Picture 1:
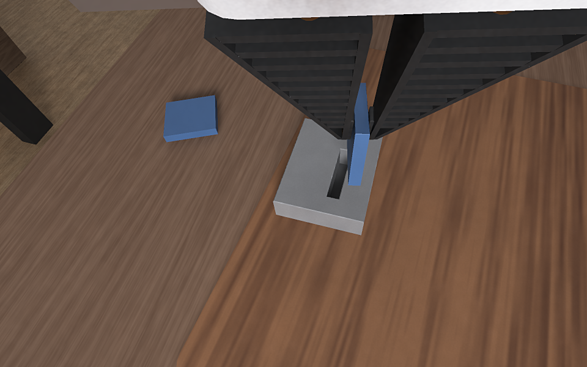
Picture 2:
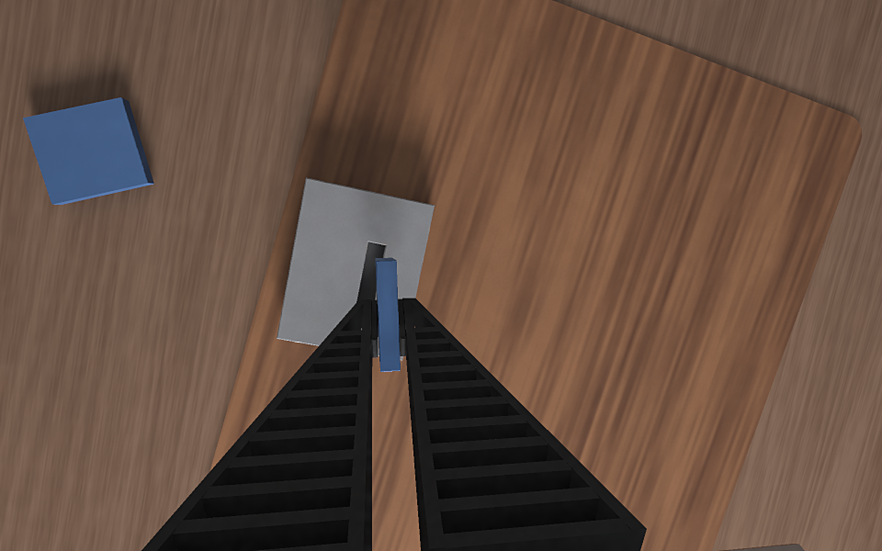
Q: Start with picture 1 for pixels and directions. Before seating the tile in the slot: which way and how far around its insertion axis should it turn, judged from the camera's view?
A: clockwise 13.3°
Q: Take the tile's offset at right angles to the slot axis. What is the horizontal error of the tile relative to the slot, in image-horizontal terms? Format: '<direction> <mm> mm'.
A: right 6.4 mm
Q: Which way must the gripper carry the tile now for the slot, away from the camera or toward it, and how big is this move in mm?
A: Away from the camera, 3.6 mm.
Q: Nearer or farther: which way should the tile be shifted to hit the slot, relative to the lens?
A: Farther
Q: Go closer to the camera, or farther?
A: Farther.
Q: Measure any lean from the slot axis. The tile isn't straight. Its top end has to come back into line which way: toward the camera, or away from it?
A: toward
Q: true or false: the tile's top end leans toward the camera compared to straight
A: false
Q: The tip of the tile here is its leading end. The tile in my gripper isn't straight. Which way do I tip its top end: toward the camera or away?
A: Toward the camera.
